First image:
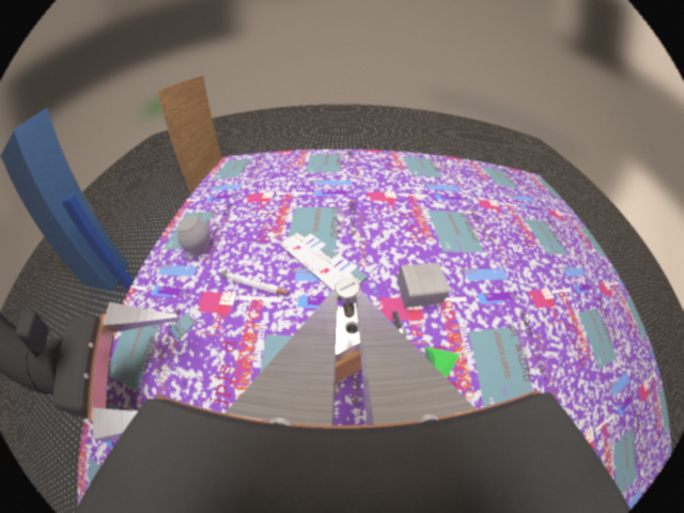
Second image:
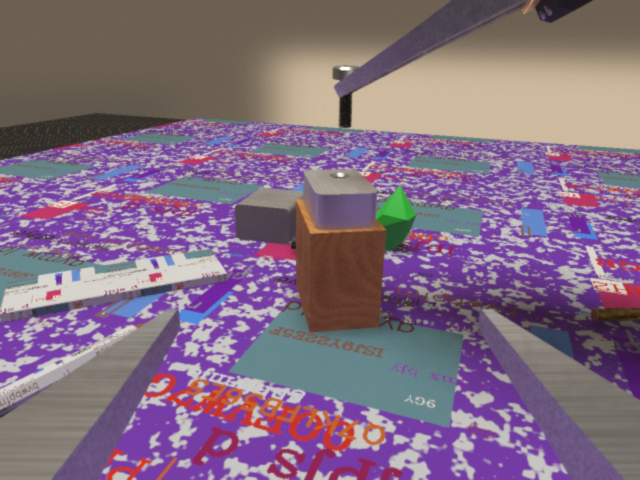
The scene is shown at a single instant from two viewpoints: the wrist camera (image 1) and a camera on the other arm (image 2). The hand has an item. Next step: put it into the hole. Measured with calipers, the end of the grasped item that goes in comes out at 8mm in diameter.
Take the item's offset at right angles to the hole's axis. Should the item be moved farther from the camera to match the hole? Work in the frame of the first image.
Yes
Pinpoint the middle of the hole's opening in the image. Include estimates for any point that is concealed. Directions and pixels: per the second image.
(339, 175)
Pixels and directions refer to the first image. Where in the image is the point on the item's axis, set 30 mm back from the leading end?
(347, 289)
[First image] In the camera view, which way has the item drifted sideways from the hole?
To the left
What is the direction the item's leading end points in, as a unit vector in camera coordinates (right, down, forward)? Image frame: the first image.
[0.06, 0.67, 0.74]
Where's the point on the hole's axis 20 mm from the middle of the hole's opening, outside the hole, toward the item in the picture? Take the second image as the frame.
(340, 143)
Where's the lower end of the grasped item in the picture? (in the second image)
(345, 126)
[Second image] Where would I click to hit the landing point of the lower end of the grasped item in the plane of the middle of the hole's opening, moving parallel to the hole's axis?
(343, 177)
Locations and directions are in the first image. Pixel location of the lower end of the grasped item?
(349, 313)
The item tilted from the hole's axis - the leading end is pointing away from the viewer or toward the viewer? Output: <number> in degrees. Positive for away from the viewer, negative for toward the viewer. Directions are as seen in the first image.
+1
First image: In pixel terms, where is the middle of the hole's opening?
(352, 327)
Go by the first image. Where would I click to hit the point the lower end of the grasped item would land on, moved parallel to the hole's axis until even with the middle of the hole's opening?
(348, 331)
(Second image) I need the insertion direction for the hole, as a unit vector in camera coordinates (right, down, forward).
[-0.02, 0.93, 0.37]
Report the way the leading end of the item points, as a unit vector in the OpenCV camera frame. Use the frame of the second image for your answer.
[0.00, 0.91, 0.42]
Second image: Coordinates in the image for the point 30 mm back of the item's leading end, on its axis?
(346, 72)
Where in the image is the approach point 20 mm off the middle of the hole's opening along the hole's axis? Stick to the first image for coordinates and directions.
(352, 316)
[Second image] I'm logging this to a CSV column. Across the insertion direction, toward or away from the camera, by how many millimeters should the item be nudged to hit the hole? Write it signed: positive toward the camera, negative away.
-3.8
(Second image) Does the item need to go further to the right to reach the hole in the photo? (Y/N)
N
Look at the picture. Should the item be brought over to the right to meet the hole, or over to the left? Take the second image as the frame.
left
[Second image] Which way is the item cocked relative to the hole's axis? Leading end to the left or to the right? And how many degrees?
right, 1°
